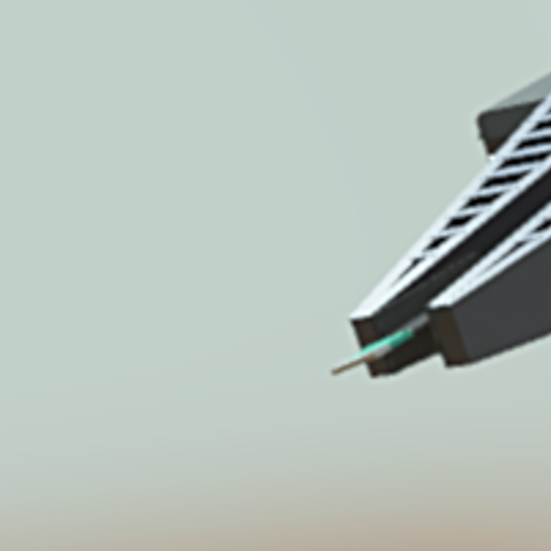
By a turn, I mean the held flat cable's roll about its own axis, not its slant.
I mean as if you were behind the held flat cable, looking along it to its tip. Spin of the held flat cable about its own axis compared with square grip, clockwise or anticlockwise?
Clockwise
